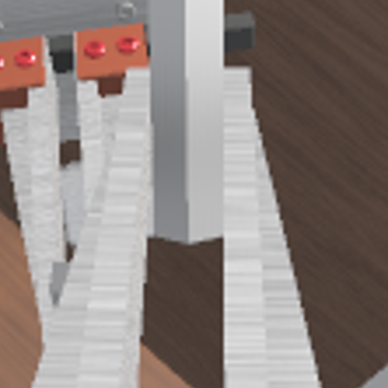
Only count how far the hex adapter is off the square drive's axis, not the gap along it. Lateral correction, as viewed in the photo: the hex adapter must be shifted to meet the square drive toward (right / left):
Left
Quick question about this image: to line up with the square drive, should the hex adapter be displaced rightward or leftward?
It should be displaced leftward.
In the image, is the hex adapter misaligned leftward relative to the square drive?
No
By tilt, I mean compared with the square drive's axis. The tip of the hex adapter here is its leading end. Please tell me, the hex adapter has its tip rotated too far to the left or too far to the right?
Too far to the left.
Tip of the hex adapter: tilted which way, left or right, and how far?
6° to the left
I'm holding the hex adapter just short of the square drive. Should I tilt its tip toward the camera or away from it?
Away from the camera.
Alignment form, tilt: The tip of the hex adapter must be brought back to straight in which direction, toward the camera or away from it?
The tip must be brought back 29° away from the camera.
